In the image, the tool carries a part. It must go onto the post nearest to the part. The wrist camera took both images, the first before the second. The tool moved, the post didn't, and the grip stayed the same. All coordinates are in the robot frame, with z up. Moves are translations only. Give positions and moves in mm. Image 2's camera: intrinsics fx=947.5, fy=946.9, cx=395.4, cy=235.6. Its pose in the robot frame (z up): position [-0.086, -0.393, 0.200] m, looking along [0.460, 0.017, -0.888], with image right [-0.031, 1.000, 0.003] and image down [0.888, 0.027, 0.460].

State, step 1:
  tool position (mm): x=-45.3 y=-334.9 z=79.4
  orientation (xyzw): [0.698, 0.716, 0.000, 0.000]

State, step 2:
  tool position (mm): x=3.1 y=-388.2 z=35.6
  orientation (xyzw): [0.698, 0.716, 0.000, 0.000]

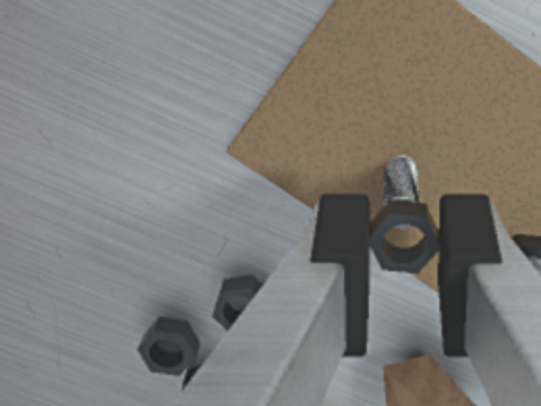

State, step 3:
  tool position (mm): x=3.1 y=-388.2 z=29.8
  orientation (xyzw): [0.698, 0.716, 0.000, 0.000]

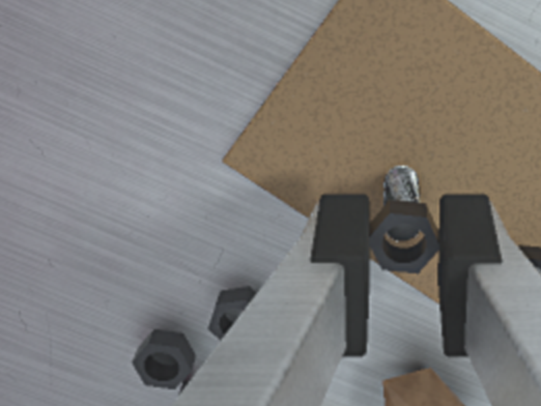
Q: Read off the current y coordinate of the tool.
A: -388.2 mm
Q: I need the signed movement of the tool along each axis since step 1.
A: x=48.4 y=-53.3 z=-49.6
